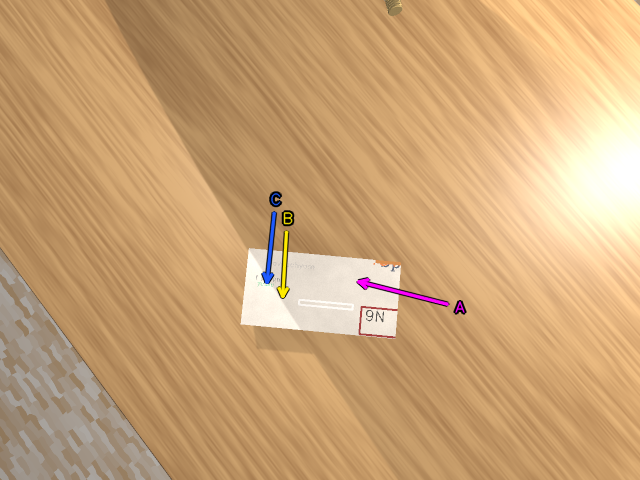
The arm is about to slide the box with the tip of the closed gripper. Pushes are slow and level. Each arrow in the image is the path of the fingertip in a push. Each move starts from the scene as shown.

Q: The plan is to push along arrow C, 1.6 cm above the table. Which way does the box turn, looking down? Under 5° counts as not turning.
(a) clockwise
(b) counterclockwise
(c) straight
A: b

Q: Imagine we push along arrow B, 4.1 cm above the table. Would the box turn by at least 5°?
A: Yes.
